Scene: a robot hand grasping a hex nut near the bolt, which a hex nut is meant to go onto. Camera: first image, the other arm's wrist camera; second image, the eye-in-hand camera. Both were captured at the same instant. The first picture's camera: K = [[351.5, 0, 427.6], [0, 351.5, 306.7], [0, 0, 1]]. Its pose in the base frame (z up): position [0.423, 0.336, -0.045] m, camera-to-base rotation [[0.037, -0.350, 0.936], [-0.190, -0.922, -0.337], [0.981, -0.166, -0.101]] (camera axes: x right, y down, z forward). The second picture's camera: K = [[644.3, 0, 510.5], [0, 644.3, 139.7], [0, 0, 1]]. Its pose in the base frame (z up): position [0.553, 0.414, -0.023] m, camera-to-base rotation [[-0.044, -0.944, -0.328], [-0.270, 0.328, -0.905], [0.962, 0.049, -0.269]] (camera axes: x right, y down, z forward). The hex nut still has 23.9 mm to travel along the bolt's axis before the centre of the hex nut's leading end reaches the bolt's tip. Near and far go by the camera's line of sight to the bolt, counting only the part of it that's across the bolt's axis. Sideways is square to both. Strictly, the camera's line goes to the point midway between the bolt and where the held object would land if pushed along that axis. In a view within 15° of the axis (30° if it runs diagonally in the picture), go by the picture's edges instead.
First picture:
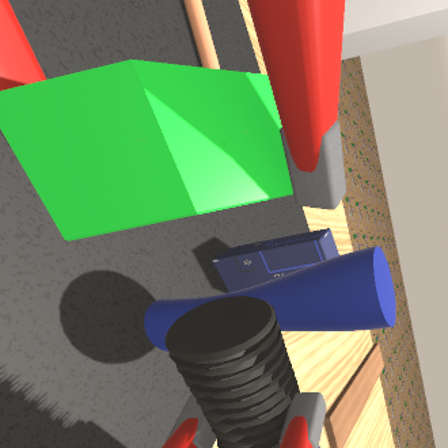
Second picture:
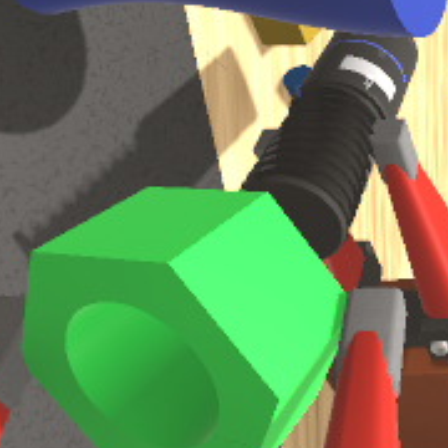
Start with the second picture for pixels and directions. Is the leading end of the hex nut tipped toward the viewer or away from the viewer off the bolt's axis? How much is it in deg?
4.2 degrees away
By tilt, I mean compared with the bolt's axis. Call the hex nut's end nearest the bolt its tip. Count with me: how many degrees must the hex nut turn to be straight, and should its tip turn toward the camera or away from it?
4.2 degrees, toward the camera.
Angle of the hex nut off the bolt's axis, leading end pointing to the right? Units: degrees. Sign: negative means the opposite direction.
16.9
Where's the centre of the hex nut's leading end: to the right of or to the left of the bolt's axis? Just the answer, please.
Left
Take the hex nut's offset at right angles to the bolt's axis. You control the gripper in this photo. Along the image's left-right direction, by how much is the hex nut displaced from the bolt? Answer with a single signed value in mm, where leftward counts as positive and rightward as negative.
+2.5 mm
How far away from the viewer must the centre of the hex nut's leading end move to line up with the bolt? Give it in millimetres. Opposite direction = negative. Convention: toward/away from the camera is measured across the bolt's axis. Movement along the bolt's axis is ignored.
5.7
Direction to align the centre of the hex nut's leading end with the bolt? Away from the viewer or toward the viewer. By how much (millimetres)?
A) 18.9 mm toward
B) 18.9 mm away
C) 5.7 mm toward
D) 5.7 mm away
D
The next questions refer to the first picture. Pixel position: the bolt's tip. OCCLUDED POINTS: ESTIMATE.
(221, 322)
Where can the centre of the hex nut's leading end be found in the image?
(203, 212)
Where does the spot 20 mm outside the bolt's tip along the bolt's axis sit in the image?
(188, 242)
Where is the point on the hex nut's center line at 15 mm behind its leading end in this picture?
(170, 133)
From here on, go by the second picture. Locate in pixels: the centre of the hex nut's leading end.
(236, 293)
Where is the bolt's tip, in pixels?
(288, 224)
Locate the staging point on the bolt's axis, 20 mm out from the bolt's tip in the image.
(250, 301)
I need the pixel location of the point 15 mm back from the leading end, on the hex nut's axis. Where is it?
(169, 353)
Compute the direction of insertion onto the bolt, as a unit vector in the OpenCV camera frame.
[0.05, -0.56, 0.82]
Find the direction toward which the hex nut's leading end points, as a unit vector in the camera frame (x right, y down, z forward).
[0.27, -0.36, 0.89]
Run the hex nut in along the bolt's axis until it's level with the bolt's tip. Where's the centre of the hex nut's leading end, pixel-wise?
(285, 201)
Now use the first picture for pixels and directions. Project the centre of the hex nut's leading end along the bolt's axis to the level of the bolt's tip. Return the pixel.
(238, 306)
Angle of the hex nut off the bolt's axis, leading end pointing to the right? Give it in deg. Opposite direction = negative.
1.7
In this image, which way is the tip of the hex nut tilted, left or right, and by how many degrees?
Right, 1.7 degrees
